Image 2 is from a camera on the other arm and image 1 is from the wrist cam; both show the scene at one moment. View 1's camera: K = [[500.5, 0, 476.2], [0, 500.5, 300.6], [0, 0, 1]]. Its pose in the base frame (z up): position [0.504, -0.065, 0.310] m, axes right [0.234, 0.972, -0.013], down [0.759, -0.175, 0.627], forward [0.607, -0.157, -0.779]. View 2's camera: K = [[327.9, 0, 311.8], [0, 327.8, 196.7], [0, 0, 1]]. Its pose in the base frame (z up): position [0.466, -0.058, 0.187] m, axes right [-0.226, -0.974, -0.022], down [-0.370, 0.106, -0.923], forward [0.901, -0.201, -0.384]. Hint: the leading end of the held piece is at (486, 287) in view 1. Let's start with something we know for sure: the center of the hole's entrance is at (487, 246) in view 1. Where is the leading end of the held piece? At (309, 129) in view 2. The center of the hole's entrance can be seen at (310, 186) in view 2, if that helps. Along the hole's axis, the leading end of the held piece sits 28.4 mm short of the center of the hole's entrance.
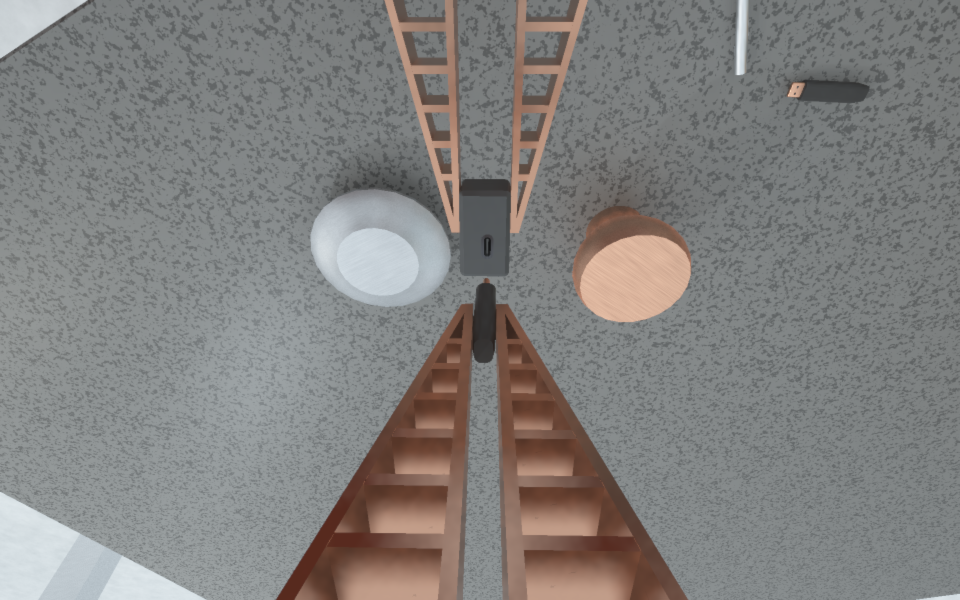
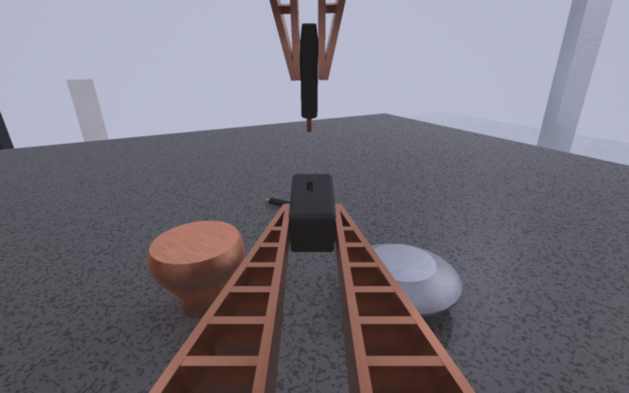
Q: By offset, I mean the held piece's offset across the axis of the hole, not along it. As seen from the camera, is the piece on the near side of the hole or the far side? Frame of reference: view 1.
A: far
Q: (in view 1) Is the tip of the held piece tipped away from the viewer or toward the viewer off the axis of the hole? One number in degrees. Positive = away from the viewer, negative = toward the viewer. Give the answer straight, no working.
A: -1
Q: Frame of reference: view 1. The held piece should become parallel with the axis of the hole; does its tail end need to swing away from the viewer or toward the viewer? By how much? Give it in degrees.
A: 1° toward
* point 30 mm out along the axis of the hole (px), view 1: (485, 274)
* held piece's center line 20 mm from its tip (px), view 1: (485, 313)
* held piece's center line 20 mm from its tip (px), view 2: (309, 85)
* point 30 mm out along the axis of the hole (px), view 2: (309, 131)
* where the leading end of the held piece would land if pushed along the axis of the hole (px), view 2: (309, 180)
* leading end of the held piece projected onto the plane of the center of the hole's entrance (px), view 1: (487, 259)
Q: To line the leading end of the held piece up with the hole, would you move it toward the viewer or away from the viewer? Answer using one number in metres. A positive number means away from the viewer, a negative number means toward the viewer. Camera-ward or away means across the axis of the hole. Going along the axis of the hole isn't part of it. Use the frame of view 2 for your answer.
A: -0.0059
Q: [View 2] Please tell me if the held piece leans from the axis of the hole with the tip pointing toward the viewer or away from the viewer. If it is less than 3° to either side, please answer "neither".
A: neither
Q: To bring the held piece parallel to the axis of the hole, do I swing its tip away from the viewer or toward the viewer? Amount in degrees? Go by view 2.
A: 1° away
